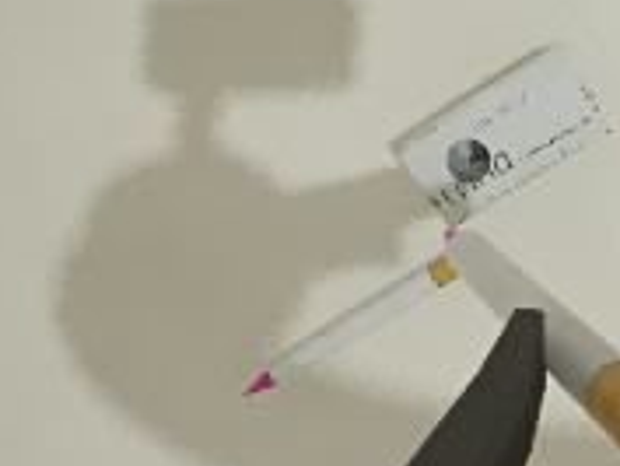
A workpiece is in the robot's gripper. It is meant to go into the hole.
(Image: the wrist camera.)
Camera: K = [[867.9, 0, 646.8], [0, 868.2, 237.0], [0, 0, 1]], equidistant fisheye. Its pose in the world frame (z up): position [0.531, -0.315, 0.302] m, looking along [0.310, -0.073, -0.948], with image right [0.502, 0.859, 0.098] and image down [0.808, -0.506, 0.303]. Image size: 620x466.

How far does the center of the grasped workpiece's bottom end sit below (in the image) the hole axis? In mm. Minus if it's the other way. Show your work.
Leading end at [446, 231], hole at [468, 160]
Gap along the axis ≈ 71.1 mm
Pushed straight in, it lands at [474, 164]
Its miss has a component of 4.3 px down in the image
Scale that way ≈ 3.08 px/mm
Offset = 4.3 / 3.08 = 1.4 mm
Answer: 1.4

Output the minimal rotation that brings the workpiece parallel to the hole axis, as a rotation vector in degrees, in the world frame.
[19, -9, 0]

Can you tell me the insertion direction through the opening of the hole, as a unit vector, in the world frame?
[0.00, 0.00, -1.00]

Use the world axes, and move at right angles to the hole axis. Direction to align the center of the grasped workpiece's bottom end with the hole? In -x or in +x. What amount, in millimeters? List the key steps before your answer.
Move right ≈ -1.8 mm, along [0.50, 0.86, 0.00]
Move down in the image ≈ -1.4 mm, along [0.86, -0.50, 0.00]
x: -1.8 × 0.5 + -1.4 × 0.86 = -2.1 mm
Answer: -x, 2.1 mm

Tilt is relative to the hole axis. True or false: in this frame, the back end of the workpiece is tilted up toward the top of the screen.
True

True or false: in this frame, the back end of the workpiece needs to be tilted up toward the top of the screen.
False

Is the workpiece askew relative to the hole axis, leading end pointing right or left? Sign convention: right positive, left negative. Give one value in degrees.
-21

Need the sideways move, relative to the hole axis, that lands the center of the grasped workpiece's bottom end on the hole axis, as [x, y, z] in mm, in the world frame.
[-2.1, -0.9, 0.0]

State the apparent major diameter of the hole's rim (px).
45 px

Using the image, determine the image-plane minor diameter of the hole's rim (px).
44 px

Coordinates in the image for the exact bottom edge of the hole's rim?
[469, 182]

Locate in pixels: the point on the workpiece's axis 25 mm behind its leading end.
[474, 258]

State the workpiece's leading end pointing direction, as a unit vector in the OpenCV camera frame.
[-0.45, -0.24, 0.86]

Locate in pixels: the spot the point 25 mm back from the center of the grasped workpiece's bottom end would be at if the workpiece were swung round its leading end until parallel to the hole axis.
[432, 266]
